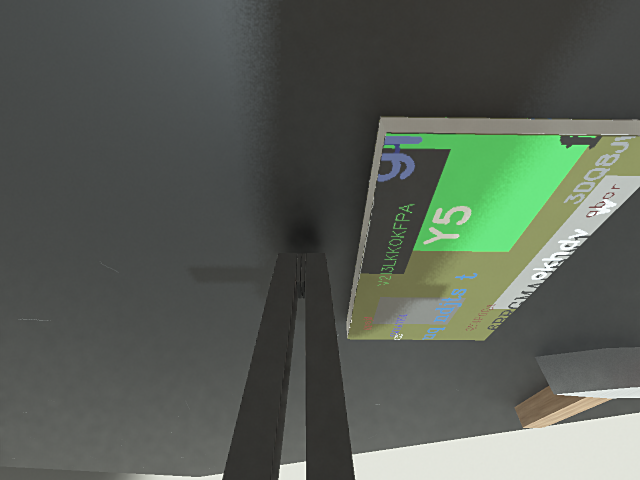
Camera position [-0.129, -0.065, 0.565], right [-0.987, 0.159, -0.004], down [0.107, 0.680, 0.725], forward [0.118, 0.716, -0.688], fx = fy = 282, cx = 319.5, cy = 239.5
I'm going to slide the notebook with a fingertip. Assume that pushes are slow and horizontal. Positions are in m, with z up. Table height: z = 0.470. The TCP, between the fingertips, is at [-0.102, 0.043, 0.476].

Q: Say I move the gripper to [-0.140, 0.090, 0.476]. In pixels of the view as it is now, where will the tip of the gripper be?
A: [379, 304]

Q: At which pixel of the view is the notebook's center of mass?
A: [450, 266]

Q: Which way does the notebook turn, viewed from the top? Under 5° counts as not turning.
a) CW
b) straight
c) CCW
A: c

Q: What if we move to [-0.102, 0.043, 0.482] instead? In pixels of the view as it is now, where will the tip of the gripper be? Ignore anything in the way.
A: [302, 273]
